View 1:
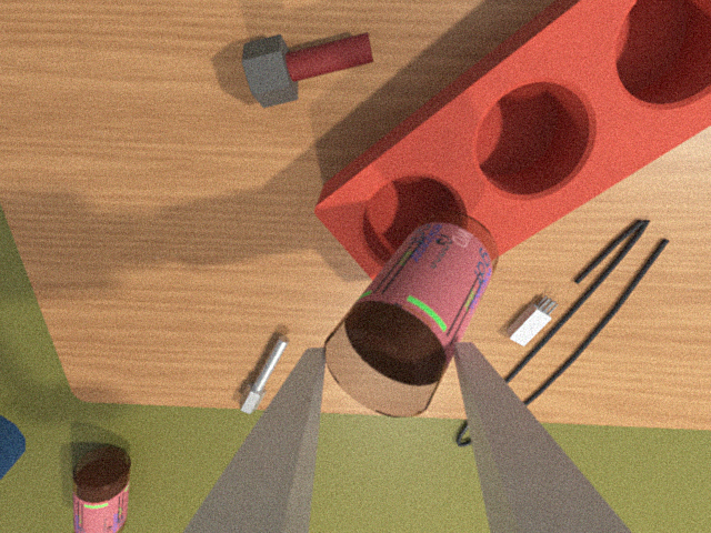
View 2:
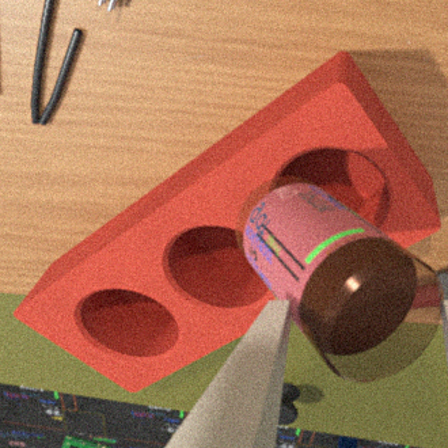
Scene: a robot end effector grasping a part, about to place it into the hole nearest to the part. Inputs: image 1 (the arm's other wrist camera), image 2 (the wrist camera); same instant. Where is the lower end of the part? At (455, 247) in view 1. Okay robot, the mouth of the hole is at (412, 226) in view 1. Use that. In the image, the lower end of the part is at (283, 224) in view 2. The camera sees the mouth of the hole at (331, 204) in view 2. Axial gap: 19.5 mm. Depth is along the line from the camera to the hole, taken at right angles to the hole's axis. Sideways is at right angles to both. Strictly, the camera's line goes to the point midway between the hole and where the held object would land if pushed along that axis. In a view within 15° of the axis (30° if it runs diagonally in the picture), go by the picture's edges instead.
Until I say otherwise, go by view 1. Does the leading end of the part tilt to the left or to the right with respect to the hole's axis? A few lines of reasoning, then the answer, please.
Leading end at (455, 247)
50 mm back along its center line: (408, 321)
If it were straight, that would be at (481, 310)
The difference has a component of 74.2 px to the left
At about 2.96 px/mm, that's 74.2 / 2.96 = 25.1 mm
Its tail end leans asin(25.1 / 50) = 30° that way, so its leading end points to the right
=> Right
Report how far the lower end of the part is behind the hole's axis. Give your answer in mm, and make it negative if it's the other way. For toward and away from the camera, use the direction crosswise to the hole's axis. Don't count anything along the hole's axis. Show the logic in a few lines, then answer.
View 1: leading end at (455, 247), hole at (412, 226)
View 2: leading end at (283, 224), hole at (331, 204)
Let g be the gap along the axis, d the offset away from view 1's camera, and s the offset to the right in view 1
s ≈ 15.3 mm
In view 1 it looks 13.3 mm out along the axis: 0.38 g + 0.92 d - 0.09 s = 13.3
In view 2 it looks 9.2 mm out along the axis: 0.52 g - 0.78 d + 0.35 s = 9.2
Solving: g = 19.3 mm, d = 8.0 mm
=> 8.0
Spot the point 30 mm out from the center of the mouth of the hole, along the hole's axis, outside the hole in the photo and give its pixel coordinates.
(418, 253)
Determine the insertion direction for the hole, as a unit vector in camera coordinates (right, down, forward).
[0.04, -0.46, 0.89]
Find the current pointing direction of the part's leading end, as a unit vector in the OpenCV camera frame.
[0.50, -0.56, 0.67]
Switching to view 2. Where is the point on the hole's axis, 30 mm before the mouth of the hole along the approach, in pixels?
(327, 247)
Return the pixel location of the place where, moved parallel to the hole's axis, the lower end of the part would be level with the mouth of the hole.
(289, 197)
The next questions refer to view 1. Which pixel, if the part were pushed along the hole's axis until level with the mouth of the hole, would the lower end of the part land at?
(448, 230)
